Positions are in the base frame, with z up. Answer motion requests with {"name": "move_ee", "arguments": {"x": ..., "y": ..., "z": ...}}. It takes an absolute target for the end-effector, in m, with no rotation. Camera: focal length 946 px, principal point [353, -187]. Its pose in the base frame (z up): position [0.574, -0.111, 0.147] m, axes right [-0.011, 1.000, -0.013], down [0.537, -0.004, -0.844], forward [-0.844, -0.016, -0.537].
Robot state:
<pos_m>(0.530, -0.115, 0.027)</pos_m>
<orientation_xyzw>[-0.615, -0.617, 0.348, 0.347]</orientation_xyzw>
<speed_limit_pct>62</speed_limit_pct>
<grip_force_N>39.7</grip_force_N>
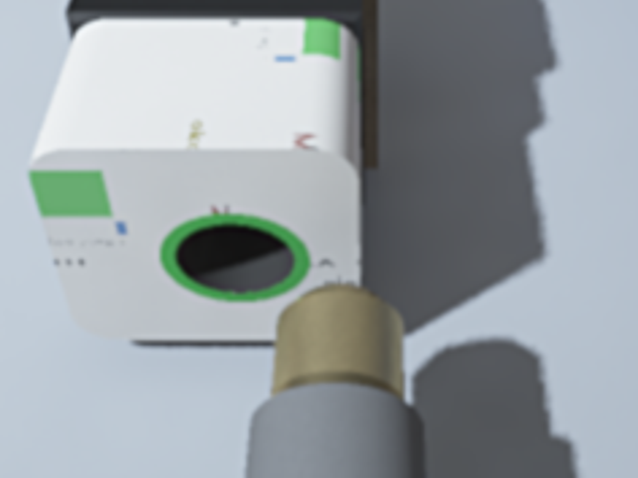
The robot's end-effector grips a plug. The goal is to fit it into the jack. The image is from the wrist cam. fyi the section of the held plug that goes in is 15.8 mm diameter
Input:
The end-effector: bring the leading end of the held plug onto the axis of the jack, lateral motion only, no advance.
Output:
{"name": "move_ee", "arguments": {"x": 0.530, "y": -0.130, "z": 0.024}}
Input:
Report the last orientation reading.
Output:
[-0.615, -0.617, 0.348, 0.347]
